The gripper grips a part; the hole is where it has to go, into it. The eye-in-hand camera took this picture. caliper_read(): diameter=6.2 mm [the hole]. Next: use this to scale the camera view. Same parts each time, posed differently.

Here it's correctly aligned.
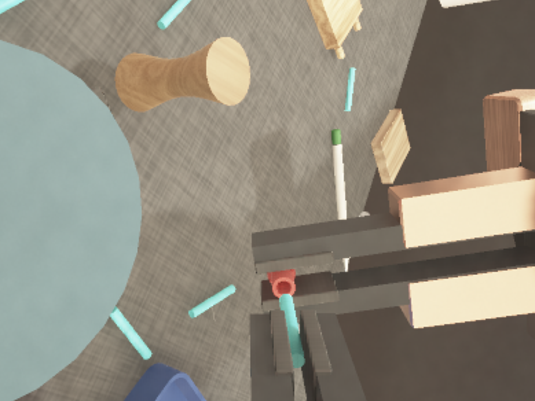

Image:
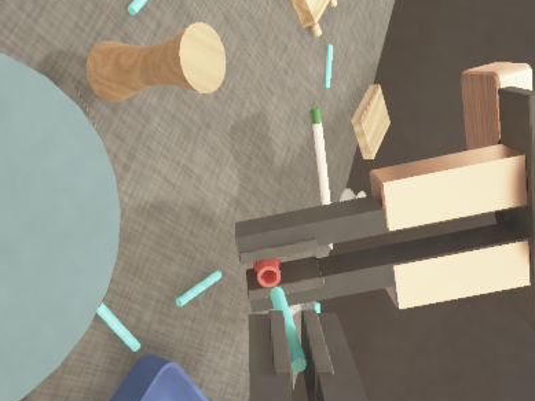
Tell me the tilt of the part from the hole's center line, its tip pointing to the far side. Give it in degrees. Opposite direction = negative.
-5
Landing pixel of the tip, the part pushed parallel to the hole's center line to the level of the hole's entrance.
(273, 279)
